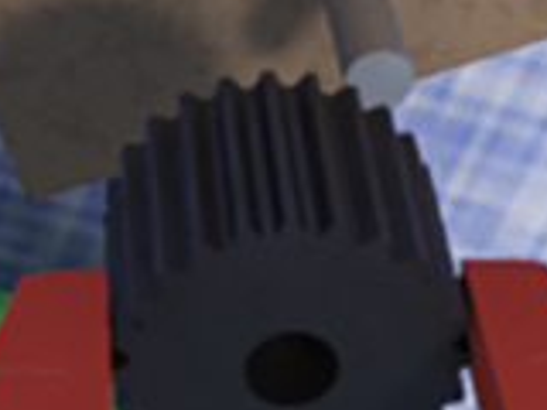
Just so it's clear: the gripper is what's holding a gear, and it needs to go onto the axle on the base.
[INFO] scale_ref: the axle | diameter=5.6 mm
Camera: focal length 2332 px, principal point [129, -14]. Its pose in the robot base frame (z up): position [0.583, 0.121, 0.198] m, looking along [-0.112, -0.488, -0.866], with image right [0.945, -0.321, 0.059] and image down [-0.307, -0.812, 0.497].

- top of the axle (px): [379, 81]
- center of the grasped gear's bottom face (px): [268, 210]
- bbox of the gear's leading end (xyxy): [120, 85, 415, 328]
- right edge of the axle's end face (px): [413, 73]
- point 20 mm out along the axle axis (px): [421, 229]
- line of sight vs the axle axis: 33.5 deg
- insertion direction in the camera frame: [-0.06, -0.50, 0.87]
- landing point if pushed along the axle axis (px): [245, 86]
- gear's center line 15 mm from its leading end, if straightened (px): [293, 339]
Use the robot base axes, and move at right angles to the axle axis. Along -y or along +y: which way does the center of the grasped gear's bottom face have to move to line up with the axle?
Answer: -y
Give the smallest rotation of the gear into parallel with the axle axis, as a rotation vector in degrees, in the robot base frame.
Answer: [1, 1, 0]
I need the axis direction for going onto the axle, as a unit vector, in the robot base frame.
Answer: [0.00, 0.00, -1.00]
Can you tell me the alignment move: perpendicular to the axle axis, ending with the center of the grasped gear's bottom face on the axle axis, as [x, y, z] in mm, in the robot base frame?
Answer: [10.2, -3.4, 0.0]
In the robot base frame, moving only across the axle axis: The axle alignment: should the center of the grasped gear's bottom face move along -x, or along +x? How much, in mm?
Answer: +x, 10.2 mm
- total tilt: 1.5 deg
